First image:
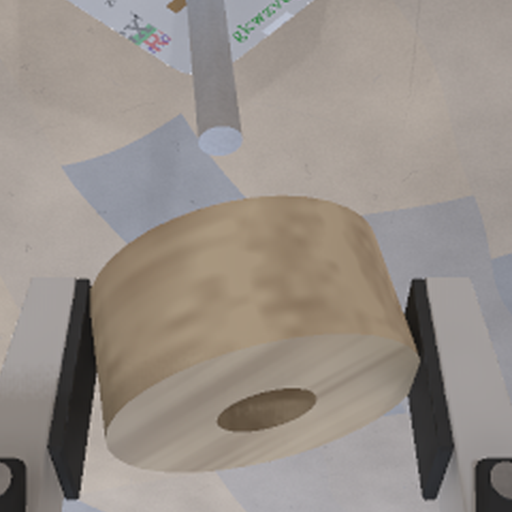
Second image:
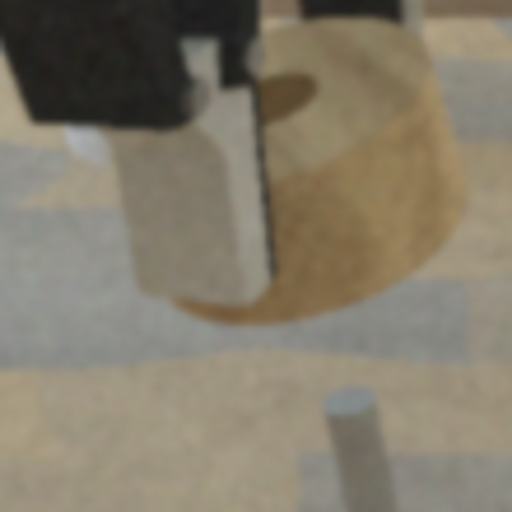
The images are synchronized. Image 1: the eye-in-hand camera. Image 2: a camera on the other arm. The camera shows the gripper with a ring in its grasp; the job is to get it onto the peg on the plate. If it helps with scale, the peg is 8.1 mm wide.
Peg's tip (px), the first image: (220, 141)
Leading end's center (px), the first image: (236, 279)
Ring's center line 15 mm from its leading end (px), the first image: (257, 367)
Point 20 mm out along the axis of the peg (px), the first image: (230, 231)
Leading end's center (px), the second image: (311, 229)
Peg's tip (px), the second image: (348, 400)
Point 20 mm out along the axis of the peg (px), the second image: (324, 285)
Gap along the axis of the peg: 29.4 mm
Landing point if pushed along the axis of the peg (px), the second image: (347, 400)
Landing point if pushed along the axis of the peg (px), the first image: (221, 141)

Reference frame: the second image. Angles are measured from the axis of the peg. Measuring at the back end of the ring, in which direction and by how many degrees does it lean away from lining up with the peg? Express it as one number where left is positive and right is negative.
+6°

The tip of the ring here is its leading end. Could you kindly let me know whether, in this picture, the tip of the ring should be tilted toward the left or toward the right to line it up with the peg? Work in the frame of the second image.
The tip should be tilted toward the left.

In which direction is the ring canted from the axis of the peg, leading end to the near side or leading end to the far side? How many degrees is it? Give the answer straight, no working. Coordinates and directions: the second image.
4° to the far side

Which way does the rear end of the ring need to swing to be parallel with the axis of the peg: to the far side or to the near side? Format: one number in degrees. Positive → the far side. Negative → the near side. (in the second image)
4

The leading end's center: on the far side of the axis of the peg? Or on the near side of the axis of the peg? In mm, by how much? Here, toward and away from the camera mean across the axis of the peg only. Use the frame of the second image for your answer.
0.0 mm

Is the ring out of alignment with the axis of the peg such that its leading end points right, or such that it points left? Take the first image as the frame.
Left
